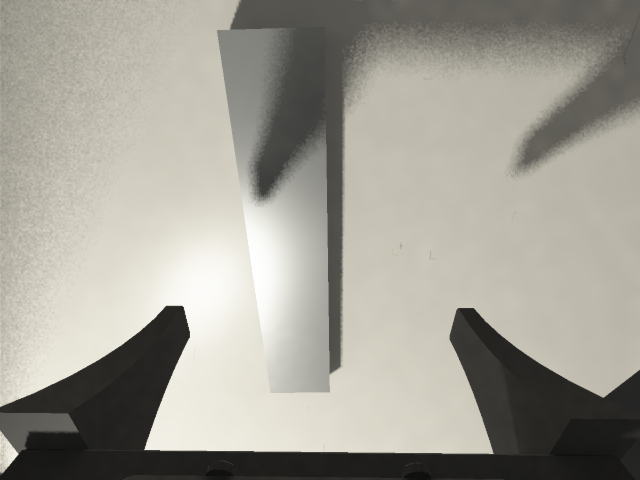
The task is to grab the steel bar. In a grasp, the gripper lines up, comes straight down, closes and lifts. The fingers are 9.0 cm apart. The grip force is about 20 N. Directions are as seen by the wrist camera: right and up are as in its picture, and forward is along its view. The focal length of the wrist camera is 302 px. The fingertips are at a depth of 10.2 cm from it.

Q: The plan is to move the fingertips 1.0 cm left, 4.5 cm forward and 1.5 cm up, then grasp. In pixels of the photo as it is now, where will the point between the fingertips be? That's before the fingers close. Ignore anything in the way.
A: [300, 265]

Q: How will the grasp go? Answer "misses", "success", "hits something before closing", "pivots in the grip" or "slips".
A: success
